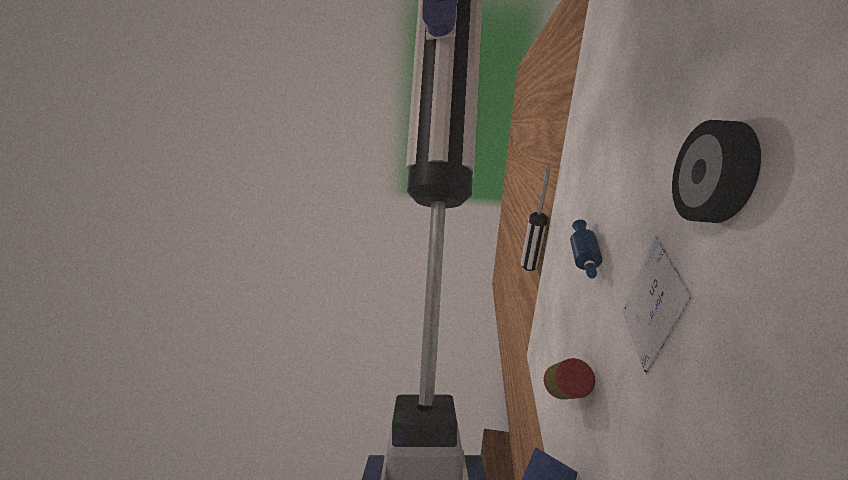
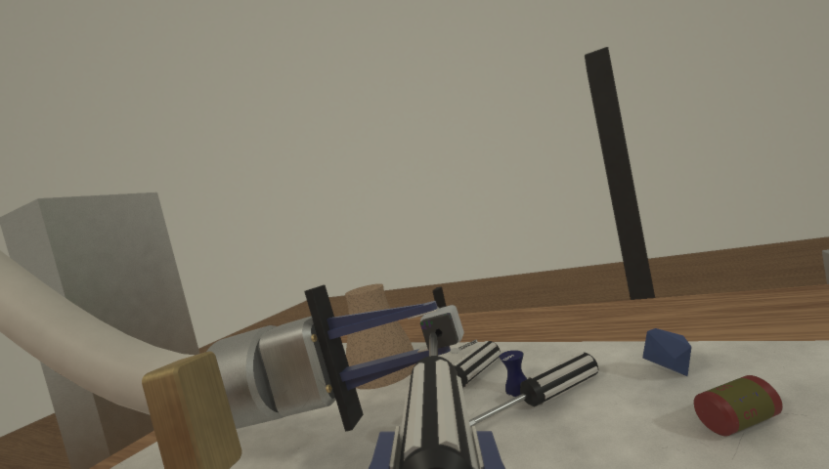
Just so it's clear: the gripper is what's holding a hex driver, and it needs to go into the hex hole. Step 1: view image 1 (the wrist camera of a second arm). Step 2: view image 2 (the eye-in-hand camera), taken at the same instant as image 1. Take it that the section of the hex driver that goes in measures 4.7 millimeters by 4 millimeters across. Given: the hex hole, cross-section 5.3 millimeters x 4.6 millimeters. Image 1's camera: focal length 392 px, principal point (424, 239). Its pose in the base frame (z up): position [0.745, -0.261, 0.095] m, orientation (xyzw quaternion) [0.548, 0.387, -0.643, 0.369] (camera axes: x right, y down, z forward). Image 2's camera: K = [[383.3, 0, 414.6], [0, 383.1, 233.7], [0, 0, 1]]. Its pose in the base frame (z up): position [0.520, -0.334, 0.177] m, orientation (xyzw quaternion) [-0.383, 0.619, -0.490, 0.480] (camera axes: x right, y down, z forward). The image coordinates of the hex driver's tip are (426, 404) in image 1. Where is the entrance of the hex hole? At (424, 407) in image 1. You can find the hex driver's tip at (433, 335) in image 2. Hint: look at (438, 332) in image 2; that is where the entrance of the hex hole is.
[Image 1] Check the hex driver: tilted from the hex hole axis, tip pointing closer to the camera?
yes

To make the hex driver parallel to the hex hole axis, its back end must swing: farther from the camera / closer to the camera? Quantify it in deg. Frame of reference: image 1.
closer, 11 deg

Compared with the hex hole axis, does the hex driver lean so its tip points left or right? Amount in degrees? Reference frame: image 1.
left, 4 deg

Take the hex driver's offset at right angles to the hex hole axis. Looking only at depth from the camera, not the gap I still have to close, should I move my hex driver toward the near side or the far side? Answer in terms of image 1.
Toward the far side.

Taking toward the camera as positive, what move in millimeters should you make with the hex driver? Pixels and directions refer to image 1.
-3.1 mm

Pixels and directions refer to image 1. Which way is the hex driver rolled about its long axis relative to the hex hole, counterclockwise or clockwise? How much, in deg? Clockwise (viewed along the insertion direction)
Unclear from this view: probably between 24 deg clockwise and 6 deg counterclockwise. A closer look or another angle would help.
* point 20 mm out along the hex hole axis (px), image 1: (424, 342)
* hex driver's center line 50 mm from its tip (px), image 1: (436, 237)
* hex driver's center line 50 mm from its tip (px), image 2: (433, 367)
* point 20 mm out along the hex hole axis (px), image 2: (431, 342)
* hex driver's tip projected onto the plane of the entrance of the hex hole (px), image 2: (433, 334)
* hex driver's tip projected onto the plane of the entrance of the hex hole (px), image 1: (426, 412)
